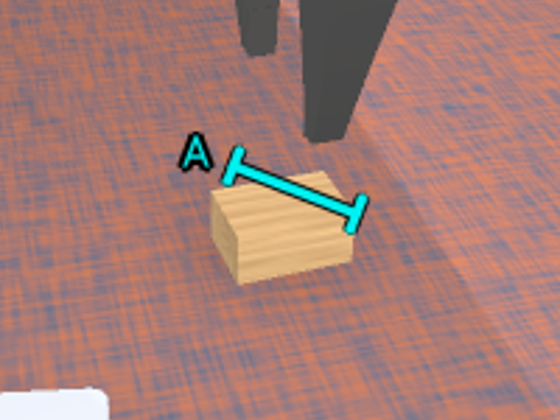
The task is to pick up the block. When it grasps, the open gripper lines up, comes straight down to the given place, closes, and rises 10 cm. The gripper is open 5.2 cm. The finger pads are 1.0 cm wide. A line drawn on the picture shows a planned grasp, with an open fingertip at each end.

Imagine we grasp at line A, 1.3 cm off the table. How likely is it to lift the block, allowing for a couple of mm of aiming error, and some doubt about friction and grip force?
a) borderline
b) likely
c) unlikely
c
